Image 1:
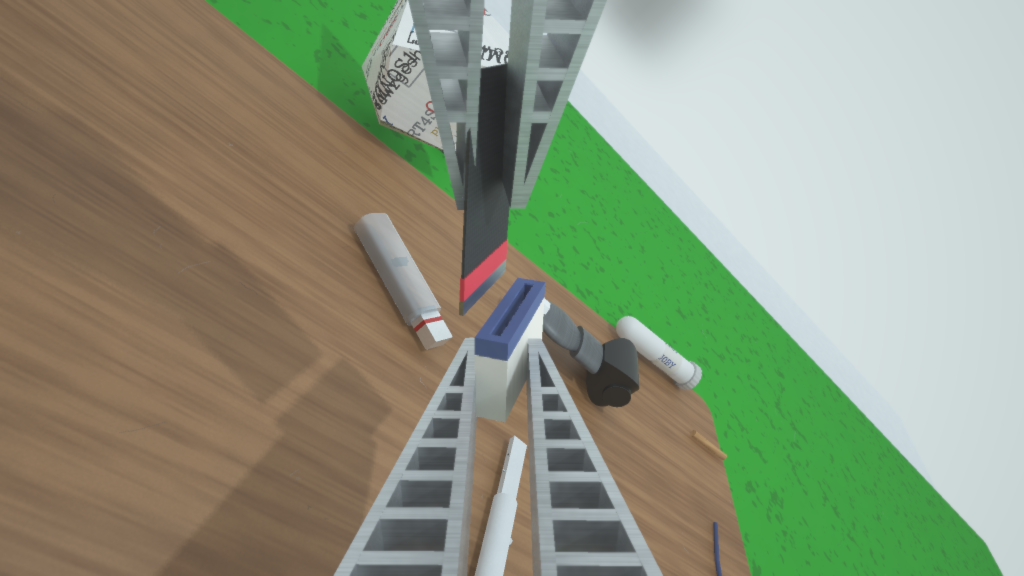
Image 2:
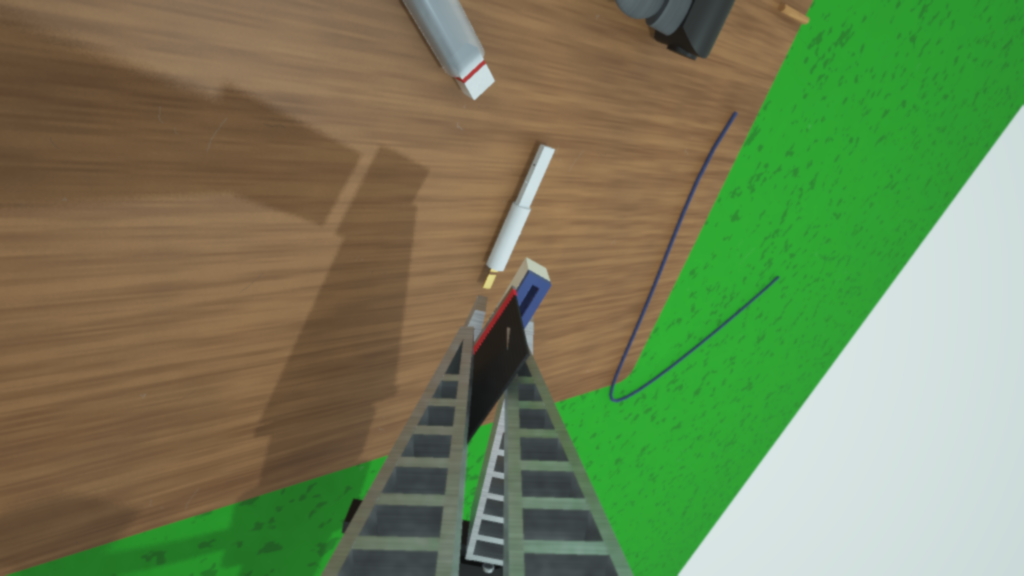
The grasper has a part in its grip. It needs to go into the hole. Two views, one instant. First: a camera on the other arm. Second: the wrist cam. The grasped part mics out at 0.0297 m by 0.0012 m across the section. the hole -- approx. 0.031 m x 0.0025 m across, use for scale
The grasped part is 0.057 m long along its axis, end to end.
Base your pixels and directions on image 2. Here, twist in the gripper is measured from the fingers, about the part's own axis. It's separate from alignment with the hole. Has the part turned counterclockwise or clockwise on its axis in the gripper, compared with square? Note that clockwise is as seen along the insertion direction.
clockwise
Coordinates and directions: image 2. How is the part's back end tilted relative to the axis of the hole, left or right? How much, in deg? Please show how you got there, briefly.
Tip at [489, 322]
50 mm back along its center line: [493, 390]
If it were straight, that would be at [485, 388]
The difference has a component of 7.7 px right
At about 4.05 px/mm, that's 7.7 / 4.05 = 1.9 mm
Its back end leans asin(1.9 / 50) = 2° that way, so its tip points left
Final answer: right, 2°
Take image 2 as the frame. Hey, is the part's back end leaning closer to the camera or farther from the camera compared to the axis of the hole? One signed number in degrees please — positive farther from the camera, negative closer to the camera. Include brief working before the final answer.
Tip at [489, 322]
50 mm back along its center line: [493, 390]
If it were straight, that would be at [485, 388]
The difference has a component of 2.4 px farther from the camera
At about 3.71 px/mm, that's 2.4 / 3.71 = 0.6 mm
Its back end leans asin(0.6 / 50) = 1° that way, so its tip points closer to the camera
Final answer: 1
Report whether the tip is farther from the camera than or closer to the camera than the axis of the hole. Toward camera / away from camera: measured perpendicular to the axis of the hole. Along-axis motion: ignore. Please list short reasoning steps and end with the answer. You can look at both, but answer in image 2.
Image 2: tip at [489, 322], hole at [512, 325]
Image 1: tip at [483, 291], hole at [513, 307]
Let g be the gap along the axis, d the offset away from image 2's camera, and s the offset to the right in image 2
s ≈ -7.7 mm
In image 2 it looks -1.3 mm out along the axis: 0.33 g + 0.94 d + 0.06 s = -1.3
In image 1 it looks 3.9 mm out along the axis: 0.88 g - 0.45 d + 0.12 s = 3.9
Solving: g = 4.3 mm, d = -2.4 mm
Final answer: closer
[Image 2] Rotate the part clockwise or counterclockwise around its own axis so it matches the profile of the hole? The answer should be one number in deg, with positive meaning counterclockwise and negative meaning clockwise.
3
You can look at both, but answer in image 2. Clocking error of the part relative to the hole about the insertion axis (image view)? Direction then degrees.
CW 3 deg
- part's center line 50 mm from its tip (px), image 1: [495, 98]
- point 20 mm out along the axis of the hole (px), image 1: [516, 238]
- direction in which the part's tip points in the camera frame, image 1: [-0.07, 0.89, 0.44]
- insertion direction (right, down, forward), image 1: [-0.03, 0.90, 0.44]
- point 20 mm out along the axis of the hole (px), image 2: [513, 346]
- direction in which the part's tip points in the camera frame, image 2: [-0.06, -0.28, 0.96]
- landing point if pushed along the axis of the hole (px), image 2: [489, 318]
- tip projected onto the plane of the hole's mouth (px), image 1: [483, 305]
